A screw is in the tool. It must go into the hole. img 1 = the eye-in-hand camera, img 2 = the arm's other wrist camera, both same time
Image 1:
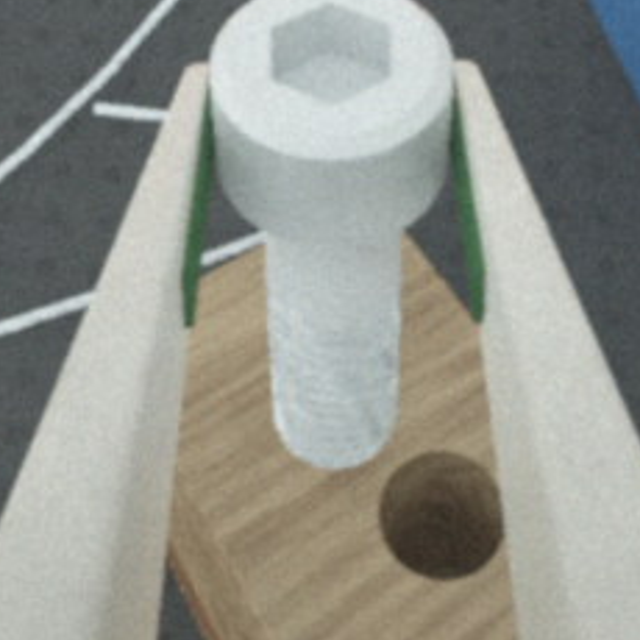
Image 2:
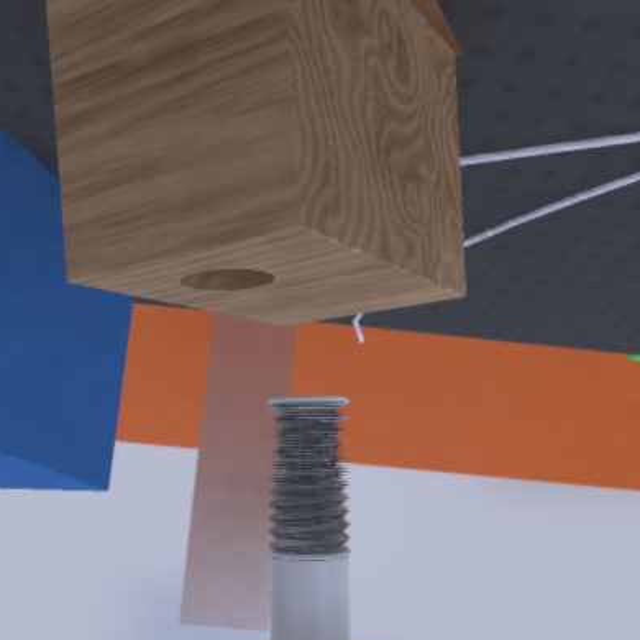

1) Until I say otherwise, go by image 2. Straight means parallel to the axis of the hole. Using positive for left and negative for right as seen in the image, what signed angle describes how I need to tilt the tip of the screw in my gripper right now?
3°
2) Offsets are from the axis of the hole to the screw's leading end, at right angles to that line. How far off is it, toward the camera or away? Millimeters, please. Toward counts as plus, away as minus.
-2.1 mm
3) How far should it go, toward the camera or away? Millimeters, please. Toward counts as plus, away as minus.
+2.1 mm
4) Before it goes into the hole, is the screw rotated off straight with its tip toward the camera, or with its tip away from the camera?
It's rotated with its tip toward the camera.
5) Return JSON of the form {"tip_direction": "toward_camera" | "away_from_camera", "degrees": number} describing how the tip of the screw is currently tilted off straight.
{"tip_direction": "toward_camera", "degrees": 2}
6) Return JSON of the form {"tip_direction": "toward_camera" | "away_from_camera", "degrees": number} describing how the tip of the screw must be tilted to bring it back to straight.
{"tip_direction": "away_from_camera", "degrees": 2}
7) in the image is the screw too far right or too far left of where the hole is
too far right
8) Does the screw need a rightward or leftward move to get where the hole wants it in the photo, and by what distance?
Leftward, 13.5 mm
